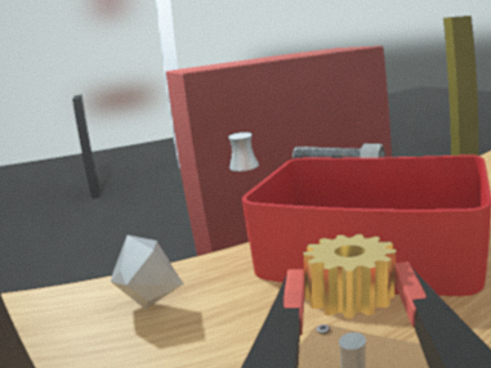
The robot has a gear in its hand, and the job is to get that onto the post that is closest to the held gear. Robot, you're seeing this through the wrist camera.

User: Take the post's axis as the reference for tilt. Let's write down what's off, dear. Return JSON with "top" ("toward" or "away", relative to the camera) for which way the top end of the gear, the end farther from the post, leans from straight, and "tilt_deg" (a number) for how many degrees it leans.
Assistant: {"top": "away", "tilt_deg": 7.0}
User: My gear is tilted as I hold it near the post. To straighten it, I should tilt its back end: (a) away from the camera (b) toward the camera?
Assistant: b
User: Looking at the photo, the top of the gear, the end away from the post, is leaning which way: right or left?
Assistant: right
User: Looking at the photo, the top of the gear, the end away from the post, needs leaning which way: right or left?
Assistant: left
